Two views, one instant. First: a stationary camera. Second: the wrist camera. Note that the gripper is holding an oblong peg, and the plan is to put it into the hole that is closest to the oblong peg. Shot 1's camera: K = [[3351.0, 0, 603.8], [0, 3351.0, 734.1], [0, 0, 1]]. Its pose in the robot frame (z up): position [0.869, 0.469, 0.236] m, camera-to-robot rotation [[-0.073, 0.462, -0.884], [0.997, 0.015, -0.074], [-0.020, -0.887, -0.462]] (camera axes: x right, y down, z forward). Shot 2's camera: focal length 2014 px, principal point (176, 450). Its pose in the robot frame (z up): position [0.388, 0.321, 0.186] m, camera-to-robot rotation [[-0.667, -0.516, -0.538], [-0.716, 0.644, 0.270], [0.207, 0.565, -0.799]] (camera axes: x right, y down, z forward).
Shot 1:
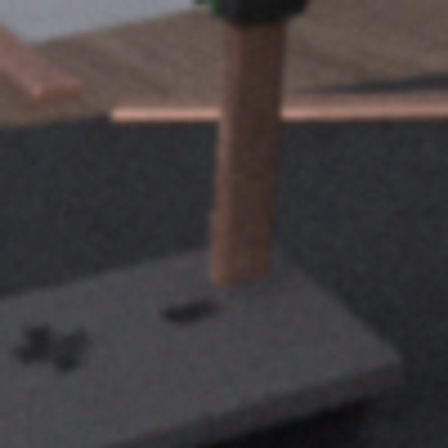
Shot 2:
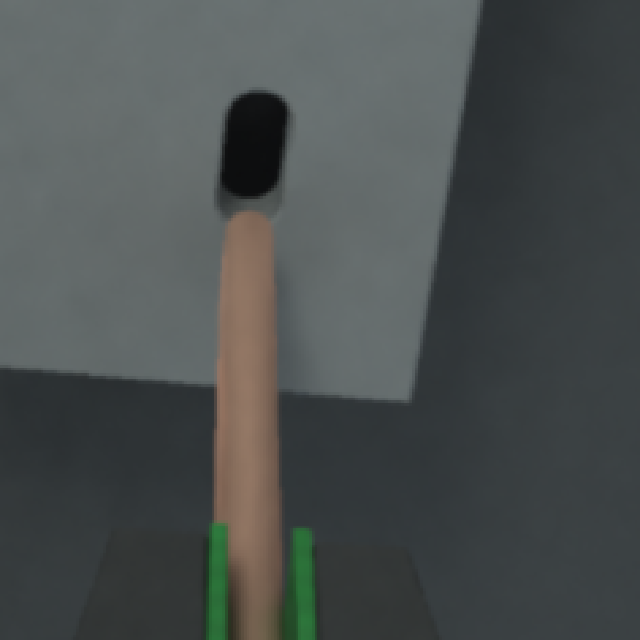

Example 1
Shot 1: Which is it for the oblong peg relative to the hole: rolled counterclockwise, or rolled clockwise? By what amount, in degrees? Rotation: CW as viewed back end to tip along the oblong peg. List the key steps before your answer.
Across its tip, its midline runs from (215, 284) to (264, 270)
Matched to the hole, that would run from (214, 284) to (264, 271)
So it's rolled about 1° counterclockwise
So: 1° counterclockwise
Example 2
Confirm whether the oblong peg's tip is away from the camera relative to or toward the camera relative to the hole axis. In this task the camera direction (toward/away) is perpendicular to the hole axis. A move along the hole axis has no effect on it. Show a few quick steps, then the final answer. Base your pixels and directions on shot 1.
Shot 1: tip at (240, 277), hole at (198, 309)
Shot 2: tip at (245, 267), hole at (254, 162)
Let g be the gap along the axis, d the offset away from shot 1's camera, and s the offset to the right in shot 1
s ≈ 7.1 mm
In shot 1 it looks 6.3 mm out along the axis: 0.85 g + 0.52 d = 6.3
In shot 2 it looks -0.9 mm across the axis (right is positive): 0.76 d - 0.65 s = -0.9
Solving: g = 4.4 mm, d = 4.9 mm
So: Away
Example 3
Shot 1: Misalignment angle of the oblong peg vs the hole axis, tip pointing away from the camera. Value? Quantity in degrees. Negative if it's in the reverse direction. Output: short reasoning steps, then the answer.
Tip at (240, 277)
30 mm back along its center line: (249, 132)
If it were straight, that would be at (249, 132)
The difference has a component of 0.0 px toward the camera
At about 2.72 px/mm, that's 0.0 / 2.72 = 0.0 mm
Its back end leans asin(0.0 / 30) = 0° that way
So: 0
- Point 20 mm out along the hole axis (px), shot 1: (204, 213)
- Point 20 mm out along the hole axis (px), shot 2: (255, 267)
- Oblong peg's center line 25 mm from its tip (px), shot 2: (246, 413)
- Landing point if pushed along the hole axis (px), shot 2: (245, 244)
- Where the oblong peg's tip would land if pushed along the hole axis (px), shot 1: (238, 298)
